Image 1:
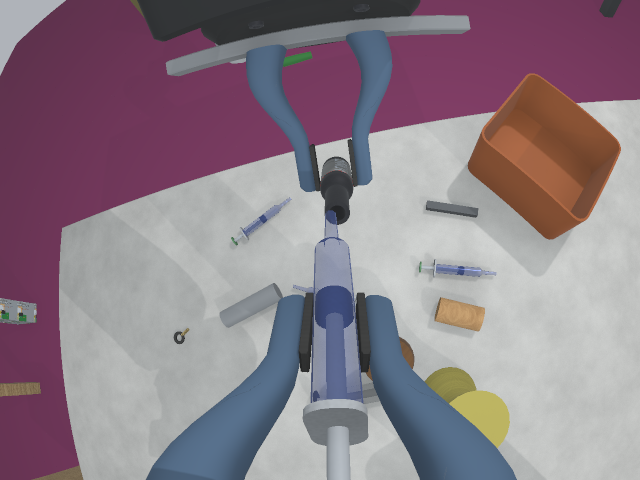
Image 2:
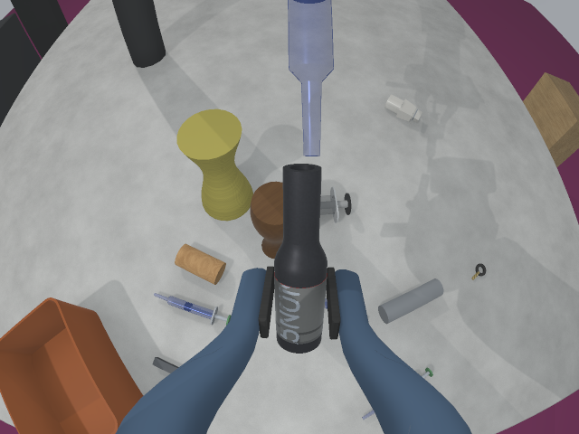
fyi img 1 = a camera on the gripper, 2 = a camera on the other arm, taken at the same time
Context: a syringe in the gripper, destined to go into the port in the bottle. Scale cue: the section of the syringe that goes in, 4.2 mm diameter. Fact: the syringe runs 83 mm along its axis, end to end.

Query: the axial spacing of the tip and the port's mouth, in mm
3 mm
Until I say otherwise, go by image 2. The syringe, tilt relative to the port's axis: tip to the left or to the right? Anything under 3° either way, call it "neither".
neither
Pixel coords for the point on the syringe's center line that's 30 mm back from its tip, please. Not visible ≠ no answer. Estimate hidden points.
[310, 19]
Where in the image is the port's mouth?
[302, 167]
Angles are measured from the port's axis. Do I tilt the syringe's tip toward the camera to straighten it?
No.
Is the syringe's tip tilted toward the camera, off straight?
Yes.
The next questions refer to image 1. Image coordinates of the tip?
[330, 214]
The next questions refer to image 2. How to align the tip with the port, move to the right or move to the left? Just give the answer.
Left
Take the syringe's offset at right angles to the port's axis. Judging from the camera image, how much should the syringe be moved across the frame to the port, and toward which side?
2 mm toward the left
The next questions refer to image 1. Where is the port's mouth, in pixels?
[337, 213]
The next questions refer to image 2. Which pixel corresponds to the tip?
[311, 155]
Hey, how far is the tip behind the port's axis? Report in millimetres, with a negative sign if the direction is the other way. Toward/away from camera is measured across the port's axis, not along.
-1
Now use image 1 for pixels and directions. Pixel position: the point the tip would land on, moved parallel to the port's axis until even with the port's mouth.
[330, 211]
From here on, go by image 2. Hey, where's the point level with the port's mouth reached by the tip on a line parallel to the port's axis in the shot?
[311, 168]
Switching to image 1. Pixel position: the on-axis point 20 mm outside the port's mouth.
[337, 243]
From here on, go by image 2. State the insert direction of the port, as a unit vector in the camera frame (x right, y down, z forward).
[0.00, 0.93, 0.38]
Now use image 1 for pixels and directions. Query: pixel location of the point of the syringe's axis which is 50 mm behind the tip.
[335, 347]
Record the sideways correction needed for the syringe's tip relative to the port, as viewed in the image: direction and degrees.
Right, 1.9°
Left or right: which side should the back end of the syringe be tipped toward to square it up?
Left
